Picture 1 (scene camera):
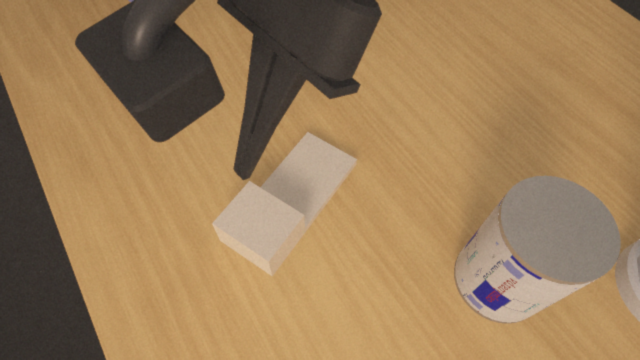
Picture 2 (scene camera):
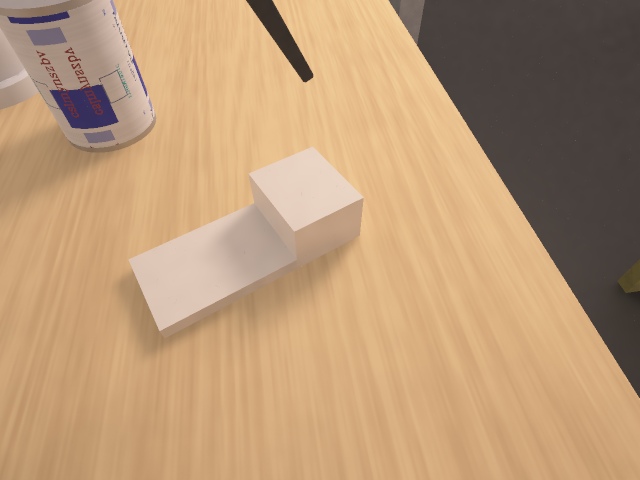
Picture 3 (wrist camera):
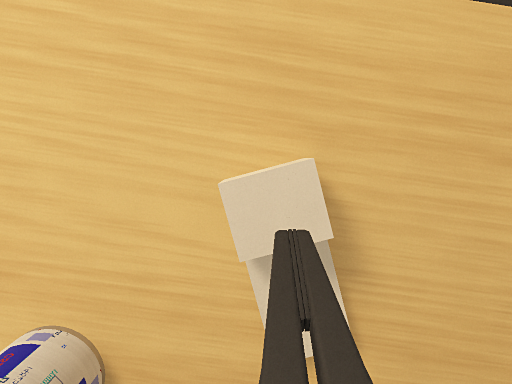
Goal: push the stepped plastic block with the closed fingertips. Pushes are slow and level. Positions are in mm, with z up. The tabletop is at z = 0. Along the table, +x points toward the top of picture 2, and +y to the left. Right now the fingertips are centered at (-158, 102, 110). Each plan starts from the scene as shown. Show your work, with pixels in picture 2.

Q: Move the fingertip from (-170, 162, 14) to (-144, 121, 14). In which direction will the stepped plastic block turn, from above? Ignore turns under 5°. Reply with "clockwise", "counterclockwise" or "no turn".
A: Center of mass: (277, 223)
Path: (217, 225) to (283, 195)
Looking along the push, its line passes 20 mm left of the center of mass.
Pushing on the left turns it clockwise.
Answer: clockwise

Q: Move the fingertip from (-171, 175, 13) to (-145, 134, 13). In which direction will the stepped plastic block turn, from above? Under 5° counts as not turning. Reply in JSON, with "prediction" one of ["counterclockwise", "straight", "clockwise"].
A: Center of mass: (277, 223)
Path: (198, 227) to (265, 197)
Looking along the push, its line passes 26 mm left of the center of mass.
Pushing on the left turns it clockwise.
Answer: {"prediction": "clockwise"}

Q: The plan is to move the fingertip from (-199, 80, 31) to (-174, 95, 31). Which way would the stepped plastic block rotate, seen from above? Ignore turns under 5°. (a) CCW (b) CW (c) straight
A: Center of mass: (277, 223)
Path: (349, 241) to (321, 210)
Looking along the push, its line passes 21 mm right of the center of mass.
Pushing on the right turns it counterclockwise.
Answer: a
